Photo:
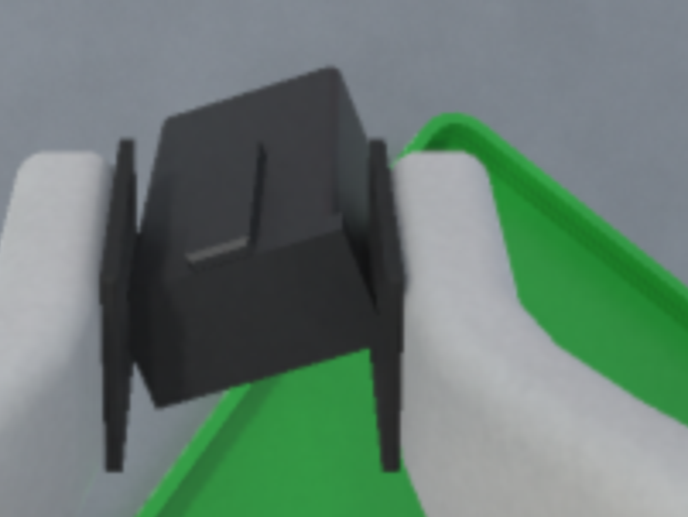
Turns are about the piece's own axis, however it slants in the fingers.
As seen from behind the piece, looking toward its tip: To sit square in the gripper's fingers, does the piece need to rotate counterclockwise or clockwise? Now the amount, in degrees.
20.8 degrees clockwise
